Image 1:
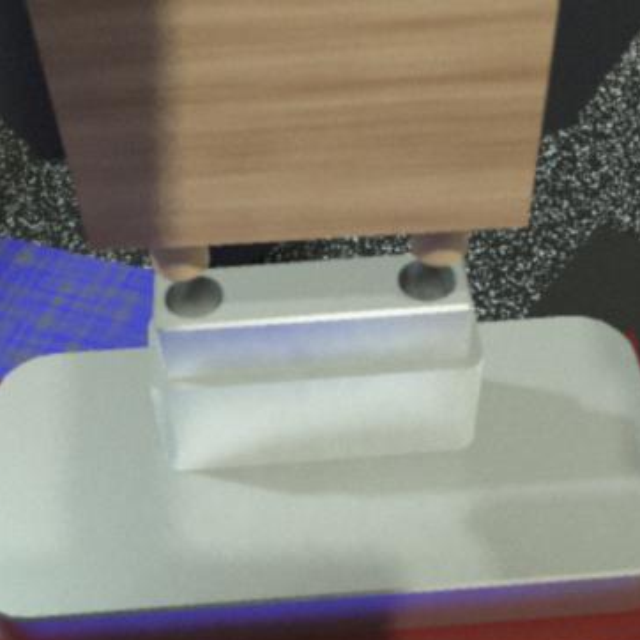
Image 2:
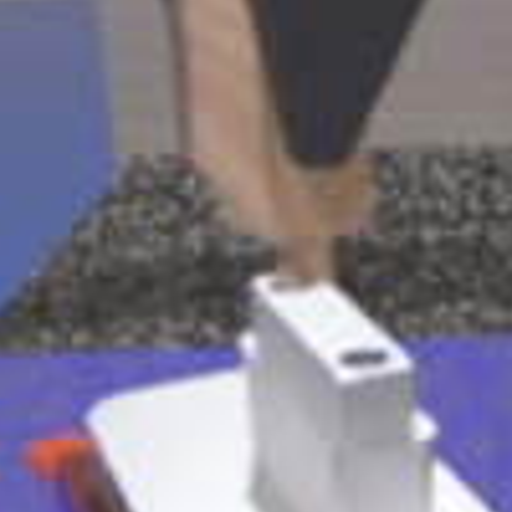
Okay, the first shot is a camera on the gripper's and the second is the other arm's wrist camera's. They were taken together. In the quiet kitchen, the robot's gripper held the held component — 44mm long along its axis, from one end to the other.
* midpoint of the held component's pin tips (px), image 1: (310, 257)
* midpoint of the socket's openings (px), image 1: (310, 288)
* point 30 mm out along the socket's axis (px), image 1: (300, 90)
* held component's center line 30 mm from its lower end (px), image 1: (297, 26)
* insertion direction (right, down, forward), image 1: [0.03, 0.61, 0.79]
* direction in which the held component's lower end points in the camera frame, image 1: [0.03, 0.62, 0.79]
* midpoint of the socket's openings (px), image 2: (326, 319)
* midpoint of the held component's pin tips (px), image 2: (272, 246)
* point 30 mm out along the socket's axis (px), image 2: (310, 110)
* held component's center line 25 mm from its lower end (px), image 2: (259, 66)
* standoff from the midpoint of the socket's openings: 12.0 mm
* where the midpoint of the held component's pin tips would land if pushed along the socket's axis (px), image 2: (279, 328)
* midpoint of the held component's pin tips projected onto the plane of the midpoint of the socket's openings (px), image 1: (314, 327)
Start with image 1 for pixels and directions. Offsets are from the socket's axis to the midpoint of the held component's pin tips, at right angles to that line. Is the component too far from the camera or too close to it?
Too close to the camera, by 6.8 mm.
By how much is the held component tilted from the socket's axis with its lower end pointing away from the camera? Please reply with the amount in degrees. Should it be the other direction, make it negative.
-1
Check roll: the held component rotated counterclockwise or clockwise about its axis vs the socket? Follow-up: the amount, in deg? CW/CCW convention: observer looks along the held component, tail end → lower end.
clockwise, 1 degree
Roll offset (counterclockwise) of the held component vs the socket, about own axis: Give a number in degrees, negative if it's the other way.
-1
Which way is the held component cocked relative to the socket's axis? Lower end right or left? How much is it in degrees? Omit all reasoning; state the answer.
0 degrees
